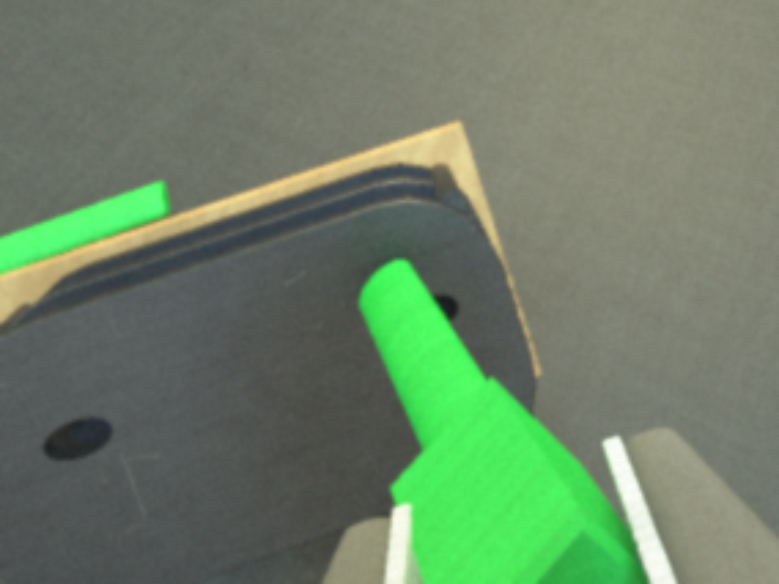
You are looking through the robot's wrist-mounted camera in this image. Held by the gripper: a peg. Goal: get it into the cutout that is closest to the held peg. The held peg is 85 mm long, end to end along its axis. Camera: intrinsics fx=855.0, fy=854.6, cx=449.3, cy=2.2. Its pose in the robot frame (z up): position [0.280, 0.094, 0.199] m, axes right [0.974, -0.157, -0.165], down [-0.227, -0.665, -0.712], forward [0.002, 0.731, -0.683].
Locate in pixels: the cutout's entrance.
(426, 315)
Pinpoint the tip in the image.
(384, 285)
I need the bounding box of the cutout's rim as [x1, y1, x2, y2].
[393, 294, 459, 336]
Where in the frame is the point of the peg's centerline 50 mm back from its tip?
(463, 430)
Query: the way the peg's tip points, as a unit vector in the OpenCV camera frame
[-0.27, -0.05, 0.96]
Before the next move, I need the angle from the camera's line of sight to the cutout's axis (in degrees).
22 deg
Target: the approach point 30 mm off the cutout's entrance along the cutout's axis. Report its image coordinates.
(441, 390)
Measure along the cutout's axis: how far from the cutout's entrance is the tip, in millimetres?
1.7 mm
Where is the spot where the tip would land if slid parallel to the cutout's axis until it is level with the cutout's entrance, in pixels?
(384, 282)
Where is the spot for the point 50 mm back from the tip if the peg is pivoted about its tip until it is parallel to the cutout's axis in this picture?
(394, 424)
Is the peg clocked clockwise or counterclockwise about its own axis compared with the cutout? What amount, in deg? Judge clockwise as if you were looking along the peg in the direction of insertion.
counterclockwise, 26 deg
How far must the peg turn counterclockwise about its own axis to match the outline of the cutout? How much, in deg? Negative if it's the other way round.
-26
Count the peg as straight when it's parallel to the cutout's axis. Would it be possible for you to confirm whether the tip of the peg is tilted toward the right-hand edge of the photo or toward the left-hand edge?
It is tilted toward the left-hand edge.
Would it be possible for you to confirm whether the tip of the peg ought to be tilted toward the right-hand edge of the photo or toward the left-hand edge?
It ought to be tilted toward the right-hand edge.
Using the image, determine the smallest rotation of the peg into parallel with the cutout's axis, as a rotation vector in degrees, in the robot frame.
[-4, -6, -7]
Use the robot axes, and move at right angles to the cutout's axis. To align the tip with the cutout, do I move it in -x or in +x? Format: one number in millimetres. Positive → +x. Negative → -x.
6.1
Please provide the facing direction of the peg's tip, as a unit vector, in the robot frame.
[-0.25, 0.78, -0.57]
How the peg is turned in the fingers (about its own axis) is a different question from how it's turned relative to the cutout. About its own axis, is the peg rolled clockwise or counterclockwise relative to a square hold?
counterclockwise
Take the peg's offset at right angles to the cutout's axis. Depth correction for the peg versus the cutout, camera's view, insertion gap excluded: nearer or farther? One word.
farther
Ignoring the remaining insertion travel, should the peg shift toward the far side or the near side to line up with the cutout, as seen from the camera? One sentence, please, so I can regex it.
It should shift toward the far side.
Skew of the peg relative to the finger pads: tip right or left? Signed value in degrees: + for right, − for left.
-14
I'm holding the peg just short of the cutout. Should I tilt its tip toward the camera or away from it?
Away from the camera.
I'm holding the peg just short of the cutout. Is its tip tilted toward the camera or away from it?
Toward the camera.
